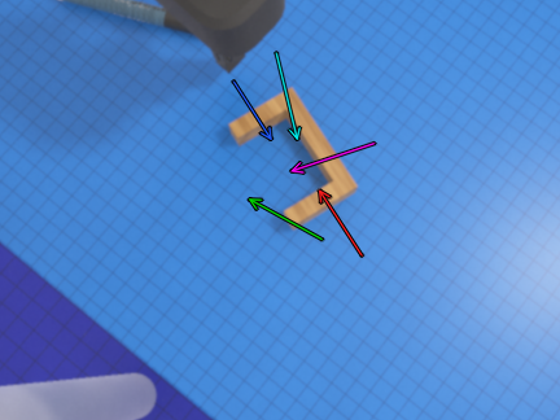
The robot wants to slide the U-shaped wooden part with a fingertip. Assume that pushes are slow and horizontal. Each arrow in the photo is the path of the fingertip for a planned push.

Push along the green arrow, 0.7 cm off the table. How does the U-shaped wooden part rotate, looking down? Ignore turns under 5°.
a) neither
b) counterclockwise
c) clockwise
c
